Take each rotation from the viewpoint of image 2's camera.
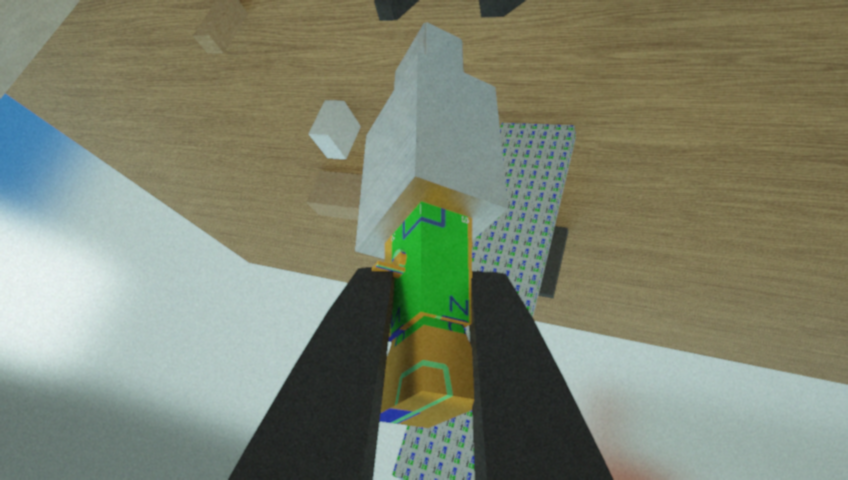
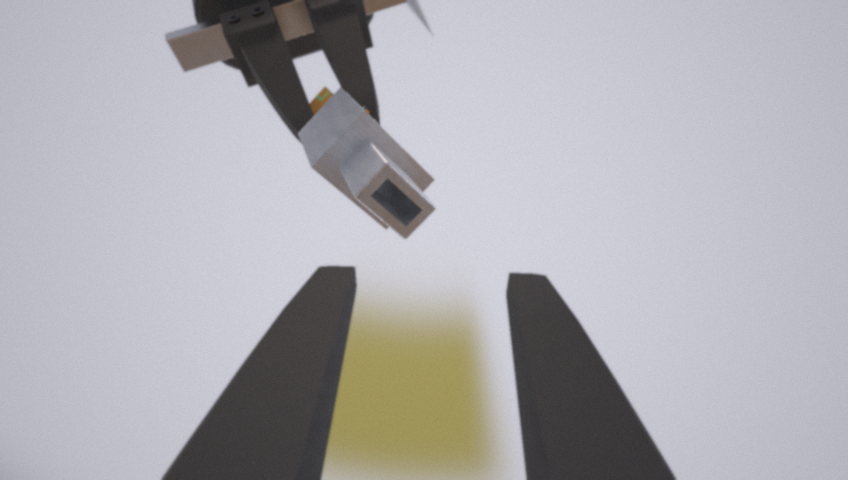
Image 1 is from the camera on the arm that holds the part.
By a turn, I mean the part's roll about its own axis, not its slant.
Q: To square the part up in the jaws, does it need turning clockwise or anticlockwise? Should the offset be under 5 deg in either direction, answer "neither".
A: Clockwise

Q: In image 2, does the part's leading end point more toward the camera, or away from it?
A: Toward
